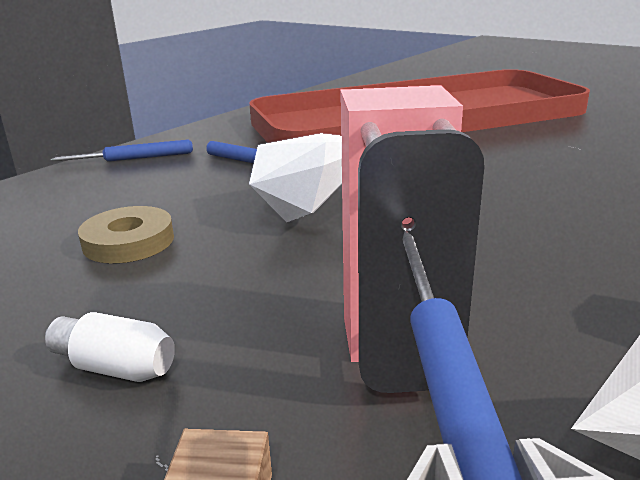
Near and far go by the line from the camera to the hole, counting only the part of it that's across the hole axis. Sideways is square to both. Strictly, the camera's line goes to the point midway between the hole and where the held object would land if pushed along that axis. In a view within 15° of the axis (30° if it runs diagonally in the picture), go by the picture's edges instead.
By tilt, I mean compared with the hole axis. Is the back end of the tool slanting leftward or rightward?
It slants leftward.

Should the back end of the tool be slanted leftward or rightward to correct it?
It should be slanted rightward.

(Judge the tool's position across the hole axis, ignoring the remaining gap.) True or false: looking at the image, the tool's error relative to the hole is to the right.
False

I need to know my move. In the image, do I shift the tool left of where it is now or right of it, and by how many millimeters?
Right of it, 1.5 mm

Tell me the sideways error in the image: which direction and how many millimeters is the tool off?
Left, 1.5 mm

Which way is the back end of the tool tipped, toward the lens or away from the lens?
Away from the lens

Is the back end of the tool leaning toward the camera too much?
No
